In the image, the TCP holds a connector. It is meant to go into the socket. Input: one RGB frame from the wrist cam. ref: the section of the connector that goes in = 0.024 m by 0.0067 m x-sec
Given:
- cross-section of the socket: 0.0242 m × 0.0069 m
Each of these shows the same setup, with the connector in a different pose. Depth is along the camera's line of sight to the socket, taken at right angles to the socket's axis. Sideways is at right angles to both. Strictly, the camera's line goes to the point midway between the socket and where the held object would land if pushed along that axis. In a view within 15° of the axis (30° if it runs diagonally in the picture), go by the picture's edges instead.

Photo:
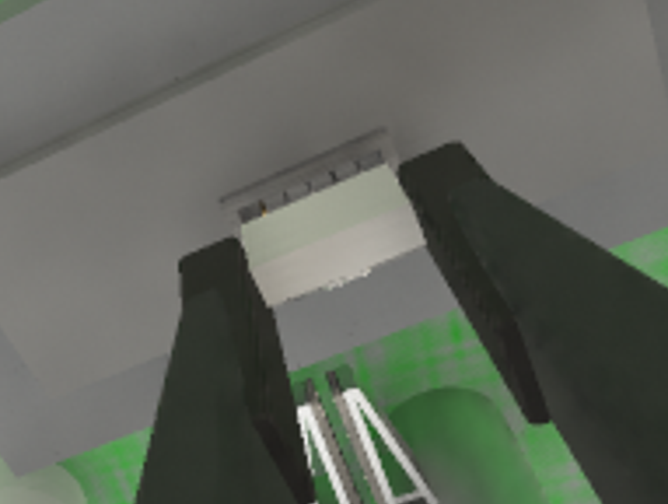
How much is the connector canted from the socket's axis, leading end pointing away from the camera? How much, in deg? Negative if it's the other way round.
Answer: 0
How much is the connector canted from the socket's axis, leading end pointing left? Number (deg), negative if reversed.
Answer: 0
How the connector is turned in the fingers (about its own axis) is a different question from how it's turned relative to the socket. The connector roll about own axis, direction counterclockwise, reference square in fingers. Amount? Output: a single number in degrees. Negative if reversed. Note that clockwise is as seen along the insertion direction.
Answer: 0

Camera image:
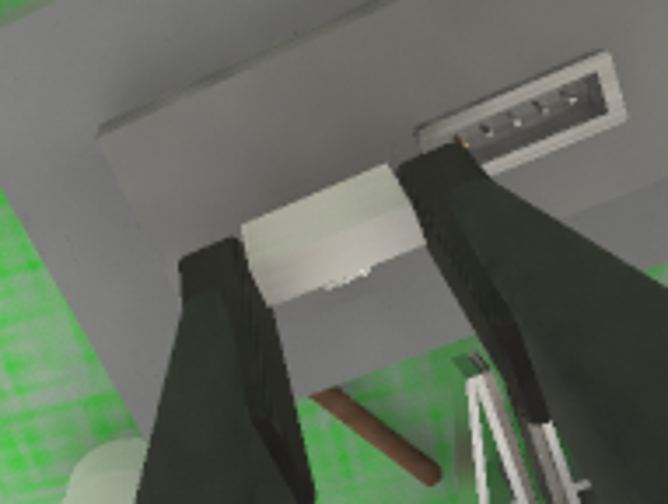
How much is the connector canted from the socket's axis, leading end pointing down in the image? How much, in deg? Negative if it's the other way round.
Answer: -5
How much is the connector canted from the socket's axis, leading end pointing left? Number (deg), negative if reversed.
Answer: +2
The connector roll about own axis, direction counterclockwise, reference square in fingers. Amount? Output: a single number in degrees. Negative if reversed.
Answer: 0

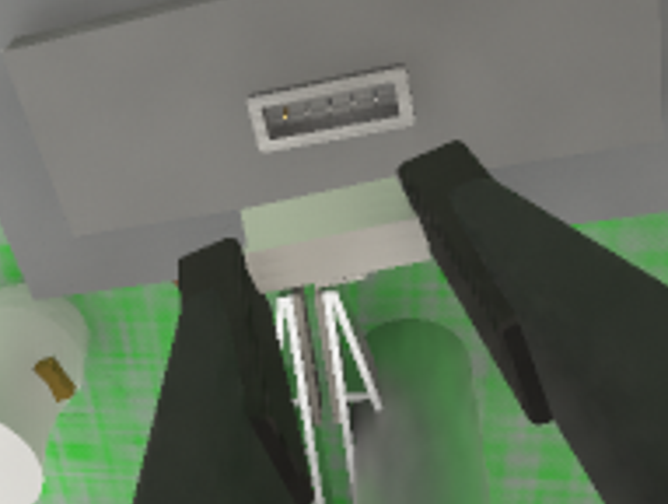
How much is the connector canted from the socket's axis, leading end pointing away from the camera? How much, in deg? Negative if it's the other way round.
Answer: +4
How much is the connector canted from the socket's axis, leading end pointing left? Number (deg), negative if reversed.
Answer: +11
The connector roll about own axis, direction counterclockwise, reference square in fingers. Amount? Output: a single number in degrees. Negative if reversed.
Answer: -13

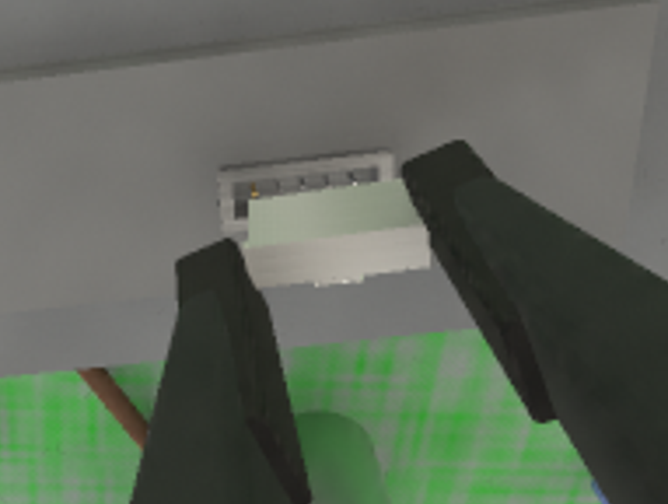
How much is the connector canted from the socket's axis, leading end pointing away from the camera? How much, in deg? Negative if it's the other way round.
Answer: -1
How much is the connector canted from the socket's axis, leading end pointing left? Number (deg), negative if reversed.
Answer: -7
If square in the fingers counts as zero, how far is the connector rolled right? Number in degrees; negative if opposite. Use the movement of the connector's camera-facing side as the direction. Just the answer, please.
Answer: +14

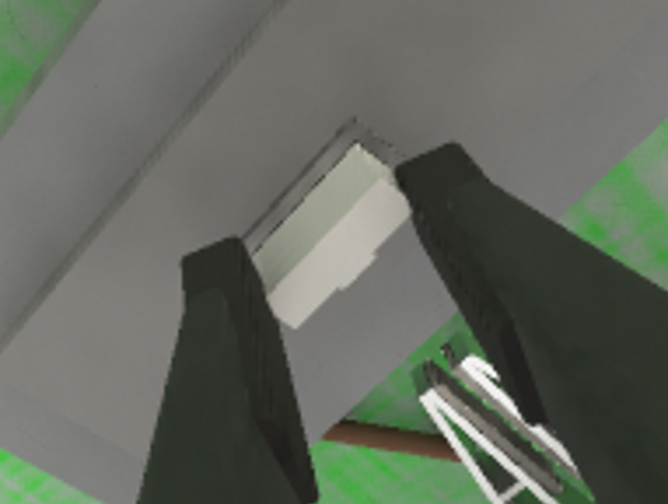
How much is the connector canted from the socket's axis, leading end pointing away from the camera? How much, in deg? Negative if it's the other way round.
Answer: 0
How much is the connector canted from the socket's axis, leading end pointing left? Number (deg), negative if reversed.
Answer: 0
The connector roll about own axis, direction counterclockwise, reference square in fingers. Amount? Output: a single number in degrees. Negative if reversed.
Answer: +27

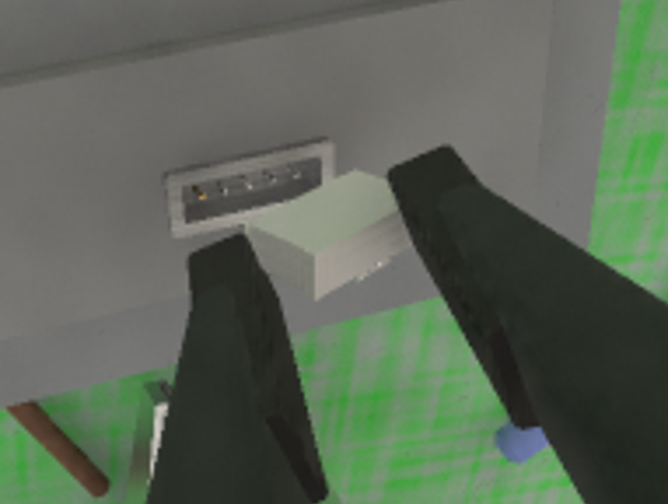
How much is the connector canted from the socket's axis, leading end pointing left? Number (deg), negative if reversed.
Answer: +19
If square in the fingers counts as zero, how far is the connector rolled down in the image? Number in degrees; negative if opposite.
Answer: -26

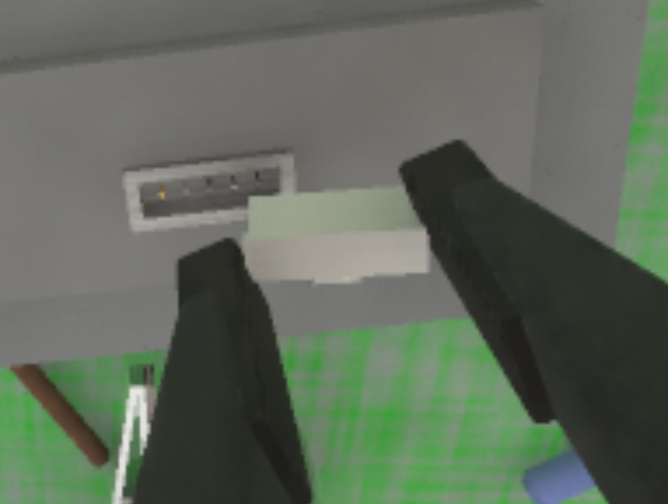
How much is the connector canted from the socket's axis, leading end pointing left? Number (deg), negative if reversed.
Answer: -7
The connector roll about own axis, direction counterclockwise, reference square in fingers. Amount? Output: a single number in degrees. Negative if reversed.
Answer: -19

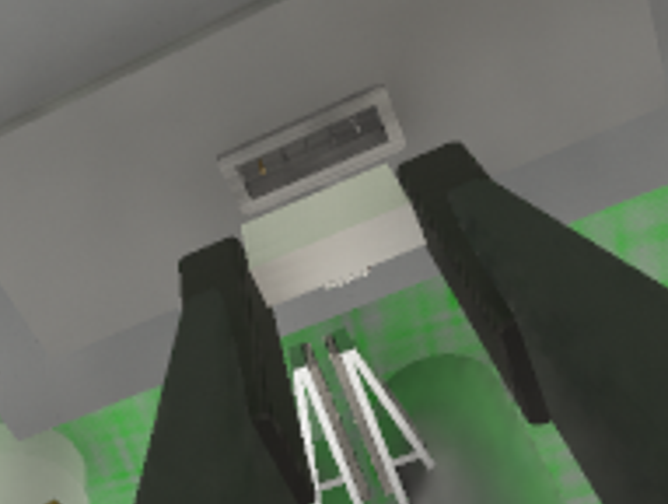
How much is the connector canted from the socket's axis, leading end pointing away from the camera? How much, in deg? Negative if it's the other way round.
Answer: 0
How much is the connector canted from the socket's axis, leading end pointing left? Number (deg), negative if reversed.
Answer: 0
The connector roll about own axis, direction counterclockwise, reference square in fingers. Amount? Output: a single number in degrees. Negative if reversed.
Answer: 0
